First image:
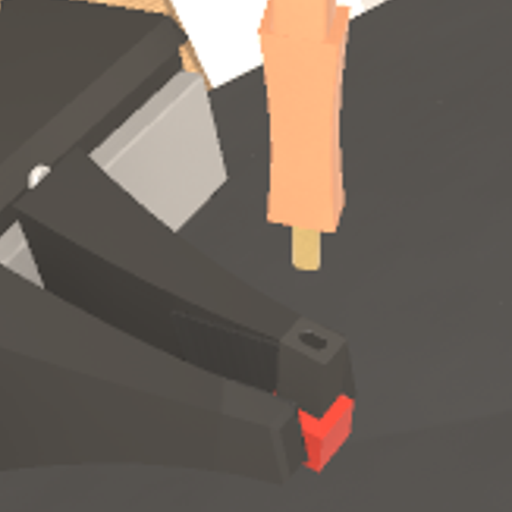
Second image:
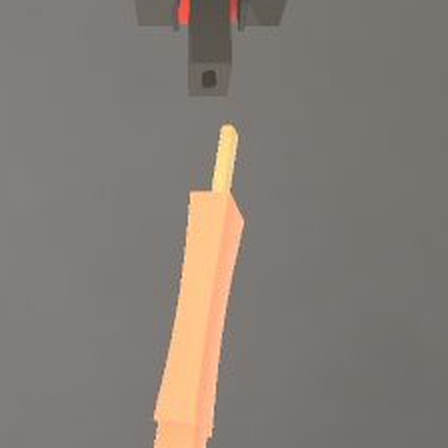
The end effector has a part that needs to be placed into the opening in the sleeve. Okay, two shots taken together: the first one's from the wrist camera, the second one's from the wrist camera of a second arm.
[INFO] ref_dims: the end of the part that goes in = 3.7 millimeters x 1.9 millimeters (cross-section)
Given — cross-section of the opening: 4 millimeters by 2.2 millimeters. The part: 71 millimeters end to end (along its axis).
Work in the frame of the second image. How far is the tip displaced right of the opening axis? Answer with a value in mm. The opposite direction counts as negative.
2.7

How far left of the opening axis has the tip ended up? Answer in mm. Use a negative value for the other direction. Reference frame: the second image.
-2.7

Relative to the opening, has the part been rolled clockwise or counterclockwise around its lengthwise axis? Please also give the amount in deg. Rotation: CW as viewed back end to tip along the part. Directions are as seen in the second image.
Unclear from this view: probably between 1° counterclockwise and 30° counterclockwise. I'd look again from closer, or from another side.

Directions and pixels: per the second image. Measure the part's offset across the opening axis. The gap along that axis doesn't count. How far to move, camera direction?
3.2 mm away from the camera.

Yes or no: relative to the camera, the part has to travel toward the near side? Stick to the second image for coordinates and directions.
No

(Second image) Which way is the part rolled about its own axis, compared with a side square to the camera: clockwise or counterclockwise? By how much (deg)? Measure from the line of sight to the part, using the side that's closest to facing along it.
Unclear from this view: somewhere between 10° counterclockwise and 39° counterclockwise. A closer look or another angle would help.

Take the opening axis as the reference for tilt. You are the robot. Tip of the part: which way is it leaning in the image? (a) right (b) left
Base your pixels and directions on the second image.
a

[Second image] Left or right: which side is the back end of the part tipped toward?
Left
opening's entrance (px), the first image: (313, 340)
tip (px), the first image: (306, 264)
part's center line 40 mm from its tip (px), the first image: (304, 32)
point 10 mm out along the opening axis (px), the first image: (317, 289)
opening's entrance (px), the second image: (209, 80)
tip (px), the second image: (229, 132)
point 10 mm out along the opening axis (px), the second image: (210, 142)
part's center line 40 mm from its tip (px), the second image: (185, 414)
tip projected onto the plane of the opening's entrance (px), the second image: (228, 64)
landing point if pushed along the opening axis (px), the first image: (302, 318)
